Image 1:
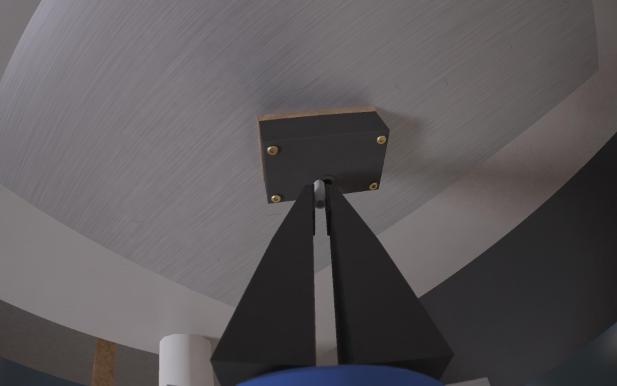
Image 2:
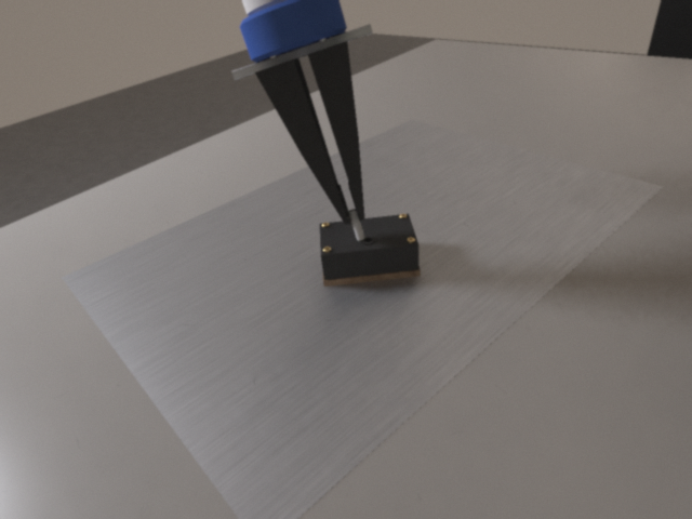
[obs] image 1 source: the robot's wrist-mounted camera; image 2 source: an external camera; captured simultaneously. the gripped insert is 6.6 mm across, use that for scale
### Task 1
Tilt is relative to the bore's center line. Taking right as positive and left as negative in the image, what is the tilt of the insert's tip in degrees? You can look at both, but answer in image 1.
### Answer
7°
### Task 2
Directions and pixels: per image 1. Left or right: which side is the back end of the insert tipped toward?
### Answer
Left
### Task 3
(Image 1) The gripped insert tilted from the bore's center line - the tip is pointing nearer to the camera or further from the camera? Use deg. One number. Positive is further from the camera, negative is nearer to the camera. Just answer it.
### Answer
16
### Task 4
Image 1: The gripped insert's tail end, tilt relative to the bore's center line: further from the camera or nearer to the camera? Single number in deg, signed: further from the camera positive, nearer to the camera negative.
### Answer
-16
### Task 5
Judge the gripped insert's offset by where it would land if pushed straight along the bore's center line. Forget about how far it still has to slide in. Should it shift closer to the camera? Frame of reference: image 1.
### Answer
No
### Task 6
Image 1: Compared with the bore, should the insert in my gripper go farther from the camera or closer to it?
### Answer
It should go farther from the camera.
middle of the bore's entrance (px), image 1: (326, 183)
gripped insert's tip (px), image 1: (319, 184)
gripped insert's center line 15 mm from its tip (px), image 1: (319, 196)
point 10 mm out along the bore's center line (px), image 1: (330, 193)
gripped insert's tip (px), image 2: (361, 238)
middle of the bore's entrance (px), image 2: (367, 239)
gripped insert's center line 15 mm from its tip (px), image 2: (355, 221)
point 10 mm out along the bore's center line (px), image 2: (367, 229)
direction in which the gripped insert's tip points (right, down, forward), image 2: [0.30, 0.88, 0.37]
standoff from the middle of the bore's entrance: 1.1 mm
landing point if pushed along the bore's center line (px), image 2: (361, 239)
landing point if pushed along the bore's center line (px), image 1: (318, 183)
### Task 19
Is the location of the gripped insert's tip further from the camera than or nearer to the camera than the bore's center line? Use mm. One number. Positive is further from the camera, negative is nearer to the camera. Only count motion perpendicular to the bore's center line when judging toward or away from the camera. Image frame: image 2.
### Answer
0.7
